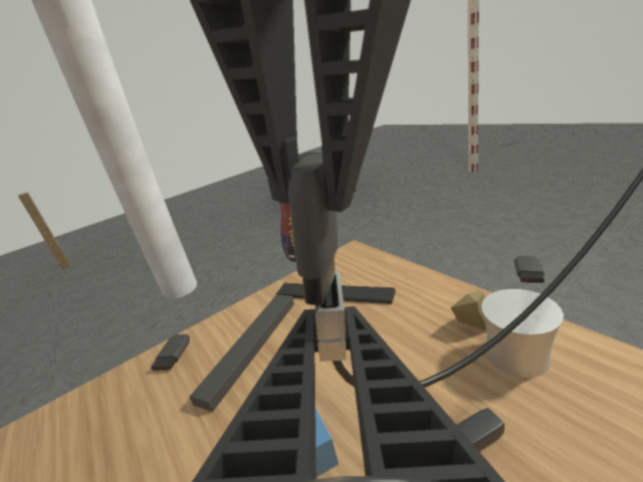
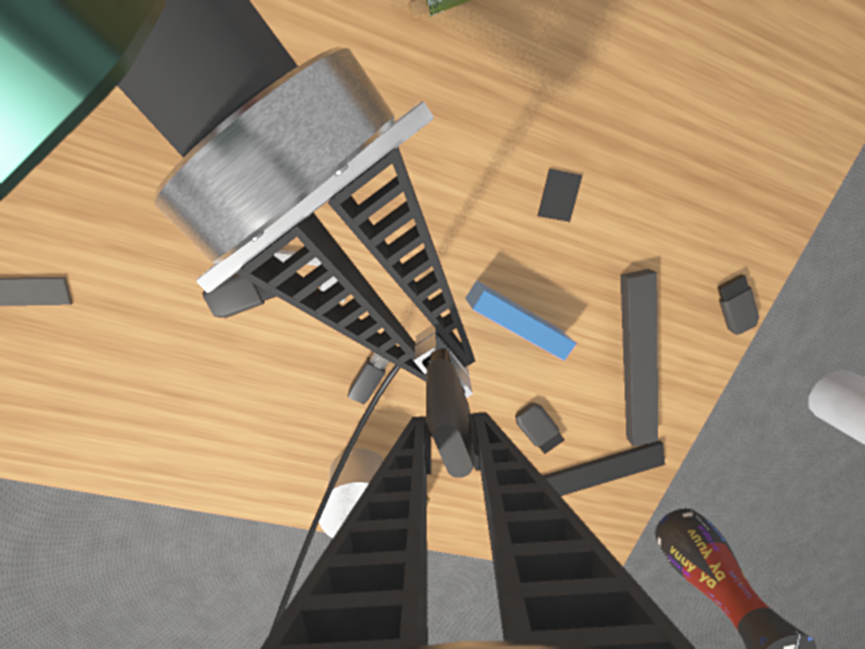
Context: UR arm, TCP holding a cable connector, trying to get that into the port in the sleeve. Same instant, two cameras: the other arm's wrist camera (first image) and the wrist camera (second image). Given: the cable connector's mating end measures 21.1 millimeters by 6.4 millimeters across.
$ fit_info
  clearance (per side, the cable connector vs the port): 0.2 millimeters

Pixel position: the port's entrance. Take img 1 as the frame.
(328, 289)
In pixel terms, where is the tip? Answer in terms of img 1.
(321, 287)
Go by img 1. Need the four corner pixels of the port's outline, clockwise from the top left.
(318, 273), (336, 272), (339, 307), (319, 309)
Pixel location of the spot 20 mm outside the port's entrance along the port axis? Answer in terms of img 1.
(325, 240)
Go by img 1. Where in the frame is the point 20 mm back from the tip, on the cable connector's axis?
(317, 236)
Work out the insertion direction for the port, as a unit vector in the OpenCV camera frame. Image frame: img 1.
[0.06, 0.89, 0.46]
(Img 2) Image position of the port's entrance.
(444, 377)
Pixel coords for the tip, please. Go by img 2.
(447, 373)
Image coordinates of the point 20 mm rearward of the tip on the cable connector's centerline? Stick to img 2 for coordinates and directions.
(449, 403)
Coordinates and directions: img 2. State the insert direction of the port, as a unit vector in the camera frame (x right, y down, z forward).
[-0.01, -0.39, 0.92]
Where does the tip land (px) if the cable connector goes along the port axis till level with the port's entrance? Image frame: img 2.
(446, 370)
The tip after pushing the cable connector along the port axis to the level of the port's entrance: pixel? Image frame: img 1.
(321, 293)
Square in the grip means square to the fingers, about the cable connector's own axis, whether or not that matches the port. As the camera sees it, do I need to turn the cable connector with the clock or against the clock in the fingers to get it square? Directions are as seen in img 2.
with
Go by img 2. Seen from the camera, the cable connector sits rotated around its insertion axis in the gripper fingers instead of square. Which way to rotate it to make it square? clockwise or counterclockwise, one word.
clockwise
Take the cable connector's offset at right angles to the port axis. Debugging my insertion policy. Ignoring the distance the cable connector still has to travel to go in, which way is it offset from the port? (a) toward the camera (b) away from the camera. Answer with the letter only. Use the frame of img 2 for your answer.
a
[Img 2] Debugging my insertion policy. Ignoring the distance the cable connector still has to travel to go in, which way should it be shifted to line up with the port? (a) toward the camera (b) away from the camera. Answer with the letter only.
b
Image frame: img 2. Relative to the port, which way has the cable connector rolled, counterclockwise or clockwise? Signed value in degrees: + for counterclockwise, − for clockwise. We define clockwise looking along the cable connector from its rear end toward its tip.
-16
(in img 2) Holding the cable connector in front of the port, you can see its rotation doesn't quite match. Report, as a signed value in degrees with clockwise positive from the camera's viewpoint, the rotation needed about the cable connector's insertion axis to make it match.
-16 degrees
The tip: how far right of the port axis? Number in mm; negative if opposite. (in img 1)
-2.5
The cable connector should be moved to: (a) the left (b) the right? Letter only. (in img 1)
b
